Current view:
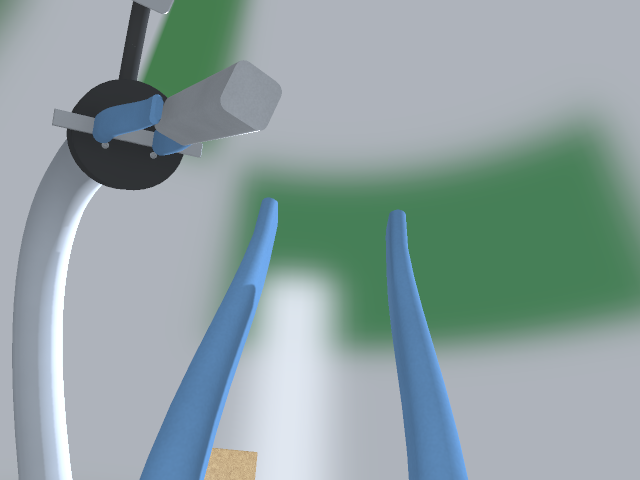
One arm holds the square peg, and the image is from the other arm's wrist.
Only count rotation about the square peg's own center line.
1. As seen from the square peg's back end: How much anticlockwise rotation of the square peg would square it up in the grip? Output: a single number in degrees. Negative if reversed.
-17

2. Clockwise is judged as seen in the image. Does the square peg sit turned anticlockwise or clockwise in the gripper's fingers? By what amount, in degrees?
clockwise, 17°

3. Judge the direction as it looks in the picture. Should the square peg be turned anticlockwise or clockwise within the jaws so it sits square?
anticlockwise

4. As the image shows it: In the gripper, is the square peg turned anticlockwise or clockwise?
clockwise
